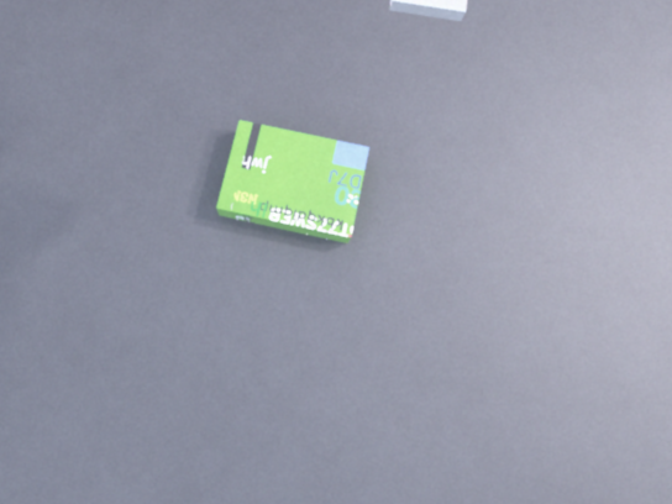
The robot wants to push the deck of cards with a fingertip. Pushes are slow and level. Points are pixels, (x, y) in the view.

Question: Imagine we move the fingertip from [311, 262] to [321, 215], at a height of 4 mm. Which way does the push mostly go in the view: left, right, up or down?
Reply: up

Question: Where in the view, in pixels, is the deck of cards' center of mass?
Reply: [293, 181]

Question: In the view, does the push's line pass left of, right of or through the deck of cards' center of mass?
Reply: Right of it

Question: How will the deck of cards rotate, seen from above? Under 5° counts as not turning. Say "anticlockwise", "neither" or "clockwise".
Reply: anticlockwise
